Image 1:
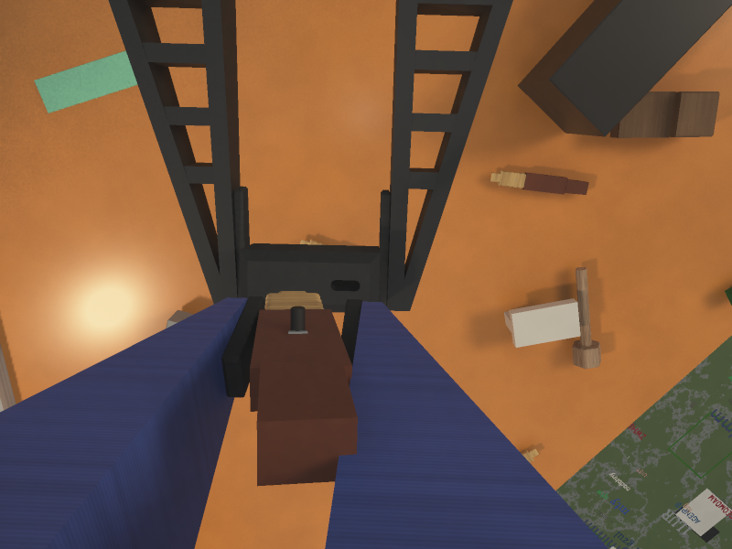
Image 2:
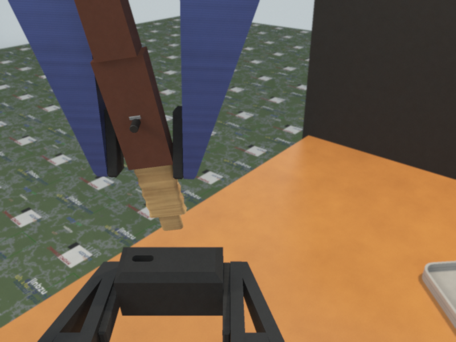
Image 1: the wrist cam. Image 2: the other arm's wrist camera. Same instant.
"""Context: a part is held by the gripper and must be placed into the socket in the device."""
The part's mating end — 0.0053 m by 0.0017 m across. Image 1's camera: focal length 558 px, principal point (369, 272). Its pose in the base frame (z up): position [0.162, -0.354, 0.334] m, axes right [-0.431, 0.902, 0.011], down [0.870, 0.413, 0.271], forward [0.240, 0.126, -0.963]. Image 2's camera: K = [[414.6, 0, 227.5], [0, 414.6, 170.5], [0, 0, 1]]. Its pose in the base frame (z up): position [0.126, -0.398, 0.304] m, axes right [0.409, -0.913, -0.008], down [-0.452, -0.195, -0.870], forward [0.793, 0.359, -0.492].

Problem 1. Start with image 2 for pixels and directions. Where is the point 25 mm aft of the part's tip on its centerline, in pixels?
(146, 142)
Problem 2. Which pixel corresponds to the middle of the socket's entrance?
(142, 258)
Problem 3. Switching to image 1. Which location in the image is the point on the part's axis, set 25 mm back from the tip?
(296, 334)
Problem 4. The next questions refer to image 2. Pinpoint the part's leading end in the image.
(173, 227)
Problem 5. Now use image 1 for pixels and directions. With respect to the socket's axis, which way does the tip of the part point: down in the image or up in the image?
up
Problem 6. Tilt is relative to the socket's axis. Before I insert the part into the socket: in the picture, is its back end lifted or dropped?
Dropped
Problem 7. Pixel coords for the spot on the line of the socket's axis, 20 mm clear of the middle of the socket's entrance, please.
(340, 306)
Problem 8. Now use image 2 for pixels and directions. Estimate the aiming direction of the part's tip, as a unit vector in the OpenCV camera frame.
[0.15, 0.80, 0.58]
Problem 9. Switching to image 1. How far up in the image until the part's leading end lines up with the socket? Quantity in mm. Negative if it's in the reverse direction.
0
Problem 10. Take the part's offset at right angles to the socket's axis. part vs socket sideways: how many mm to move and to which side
9 mm, right
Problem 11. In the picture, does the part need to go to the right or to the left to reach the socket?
It needs to go to the right.
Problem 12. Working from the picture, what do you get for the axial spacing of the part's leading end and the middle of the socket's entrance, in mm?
11
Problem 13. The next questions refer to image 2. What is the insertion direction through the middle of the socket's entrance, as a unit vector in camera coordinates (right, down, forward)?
[0.00, 0.80, 0.61]
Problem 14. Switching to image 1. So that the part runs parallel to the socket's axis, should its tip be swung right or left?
right
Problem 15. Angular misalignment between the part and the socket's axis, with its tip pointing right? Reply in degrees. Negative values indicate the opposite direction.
-9
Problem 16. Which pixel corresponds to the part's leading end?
(292, 295)
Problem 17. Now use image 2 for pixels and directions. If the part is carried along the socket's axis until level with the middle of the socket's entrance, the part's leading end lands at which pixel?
(176, 258)
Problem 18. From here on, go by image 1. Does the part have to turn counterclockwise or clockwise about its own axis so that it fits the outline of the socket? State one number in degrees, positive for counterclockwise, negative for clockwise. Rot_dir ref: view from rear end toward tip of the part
0
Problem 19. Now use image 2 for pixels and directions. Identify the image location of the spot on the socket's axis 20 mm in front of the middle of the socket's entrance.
(132, 200)
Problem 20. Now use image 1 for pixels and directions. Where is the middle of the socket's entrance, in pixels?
(345, 285)
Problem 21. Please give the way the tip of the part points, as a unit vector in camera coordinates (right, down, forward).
[-0.15, -0.16, 0.97]
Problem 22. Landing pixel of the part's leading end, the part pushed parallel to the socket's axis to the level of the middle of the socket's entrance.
(300, 285)
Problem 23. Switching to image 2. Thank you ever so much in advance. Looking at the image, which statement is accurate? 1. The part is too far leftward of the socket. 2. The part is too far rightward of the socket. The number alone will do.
2
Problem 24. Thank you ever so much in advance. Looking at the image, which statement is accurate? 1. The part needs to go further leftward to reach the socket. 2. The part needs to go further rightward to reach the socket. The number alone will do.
1
